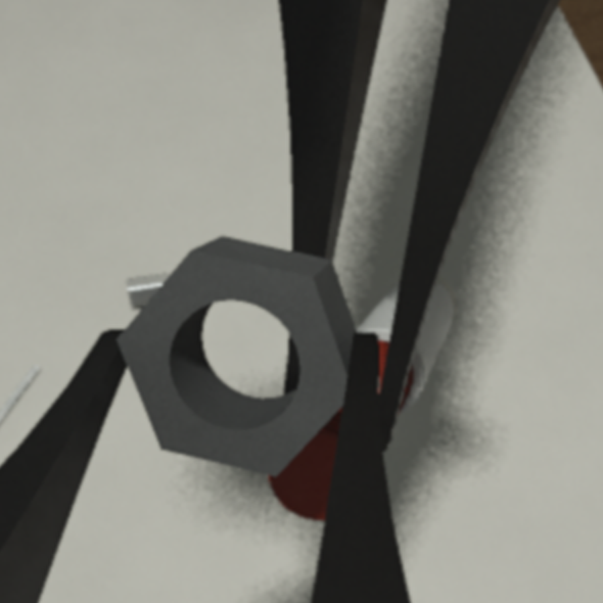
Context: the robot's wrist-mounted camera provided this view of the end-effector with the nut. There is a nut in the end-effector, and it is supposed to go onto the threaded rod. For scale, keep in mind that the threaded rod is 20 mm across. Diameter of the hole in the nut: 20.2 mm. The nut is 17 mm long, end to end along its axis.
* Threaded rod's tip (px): [314, 476]
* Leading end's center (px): [261, 340]
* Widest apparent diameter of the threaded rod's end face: 92 px
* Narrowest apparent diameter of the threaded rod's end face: 84 px
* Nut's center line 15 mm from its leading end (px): [238, 363]
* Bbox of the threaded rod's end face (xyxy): [269, 433, 359, 519]
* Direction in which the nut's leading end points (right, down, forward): [0.09, -0.25, 0.96]
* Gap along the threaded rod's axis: 20.9 mm
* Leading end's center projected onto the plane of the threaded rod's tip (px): [292, 315]
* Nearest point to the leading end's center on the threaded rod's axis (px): [287, 519]
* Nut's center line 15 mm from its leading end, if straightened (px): [234, 362]

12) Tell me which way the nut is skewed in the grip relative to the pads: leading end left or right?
Right

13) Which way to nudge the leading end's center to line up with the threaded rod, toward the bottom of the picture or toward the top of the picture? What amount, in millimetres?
Down, 32.2 mm

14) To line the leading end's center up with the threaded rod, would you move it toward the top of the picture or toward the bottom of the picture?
Down

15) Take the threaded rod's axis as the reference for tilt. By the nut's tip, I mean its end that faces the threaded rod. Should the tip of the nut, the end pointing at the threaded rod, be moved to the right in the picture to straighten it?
Yes

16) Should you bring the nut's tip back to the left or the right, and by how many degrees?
The right, 2°

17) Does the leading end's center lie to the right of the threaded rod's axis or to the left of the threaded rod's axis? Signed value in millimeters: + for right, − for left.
-3.4

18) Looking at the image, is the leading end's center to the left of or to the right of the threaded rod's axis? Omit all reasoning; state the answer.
Left
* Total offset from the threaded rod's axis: 32.4 mm
